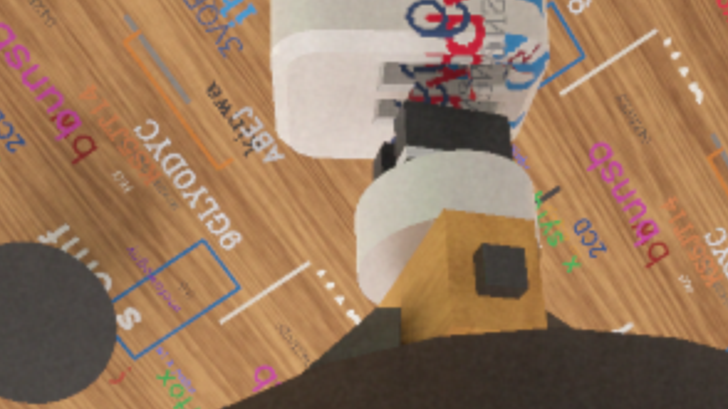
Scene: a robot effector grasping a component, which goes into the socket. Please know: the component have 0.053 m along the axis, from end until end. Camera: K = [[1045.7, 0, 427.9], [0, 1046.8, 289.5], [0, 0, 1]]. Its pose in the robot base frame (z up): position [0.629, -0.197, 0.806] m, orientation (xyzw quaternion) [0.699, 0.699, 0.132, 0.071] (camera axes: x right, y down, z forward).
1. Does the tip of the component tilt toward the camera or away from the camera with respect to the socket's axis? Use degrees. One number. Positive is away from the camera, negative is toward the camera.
9.5
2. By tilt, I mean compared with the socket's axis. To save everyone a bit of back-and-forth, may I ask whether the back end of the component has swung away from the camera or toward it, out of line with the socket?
Toward
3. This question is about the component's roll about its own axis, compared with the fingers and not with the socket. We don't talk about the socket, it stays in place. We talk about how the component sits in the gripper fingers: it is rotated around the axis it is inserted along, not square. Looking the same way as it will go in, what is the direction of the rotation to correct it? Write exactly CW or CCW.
CCW
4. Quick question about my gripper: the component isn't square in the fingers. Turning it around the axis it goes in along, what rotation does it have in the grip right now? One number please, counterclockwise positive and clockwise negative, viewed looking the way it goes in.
-18.0°
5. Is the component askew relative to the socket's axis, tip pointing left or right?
left
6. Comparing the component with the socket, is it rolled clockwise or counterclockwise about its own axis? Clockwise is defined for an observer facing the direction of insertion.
clockwise
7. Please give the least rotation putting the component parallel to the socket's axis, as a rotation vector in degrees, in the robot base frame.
[0, 10, -1]
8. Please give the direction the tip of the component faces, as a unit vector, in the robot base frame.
[-0.73, -0.01, -0.68]
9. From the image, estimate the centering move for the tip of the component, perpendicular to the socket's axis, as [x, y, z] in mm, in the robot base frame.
[-1.0, 0.7, 1.5]
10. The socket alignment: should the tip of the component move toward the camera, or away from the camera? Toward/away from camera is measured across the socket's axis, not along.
toward
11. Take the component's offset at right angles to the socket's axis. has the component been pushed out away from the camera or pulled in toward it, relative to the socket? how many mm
pushed out away from the camera, 2 mm
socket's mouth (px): (442, 96)
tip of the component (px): (438, 137)
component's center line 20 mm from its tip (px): (446, 251)
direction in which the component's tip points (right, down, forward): [-0.06, -0.90, 0.44]
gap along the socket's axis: 6 mm
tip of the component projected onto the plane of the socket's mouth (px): (436, 101)
